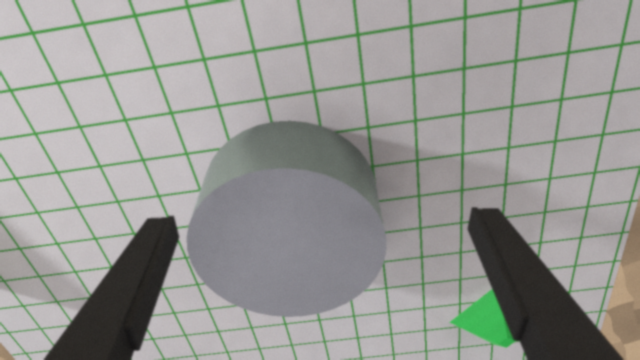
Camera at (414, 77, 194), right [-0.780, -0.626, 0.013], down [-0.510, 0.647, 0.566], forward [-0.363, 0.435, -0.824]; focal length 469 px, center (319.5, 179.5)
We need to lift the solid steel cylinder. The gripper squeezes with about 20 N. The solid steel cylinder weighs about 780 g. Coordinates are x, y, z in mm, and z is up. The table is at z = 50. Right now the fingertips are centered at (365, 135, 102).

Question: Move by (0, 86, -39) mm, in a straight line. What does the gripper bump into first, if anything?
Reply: The solid steel cylinder
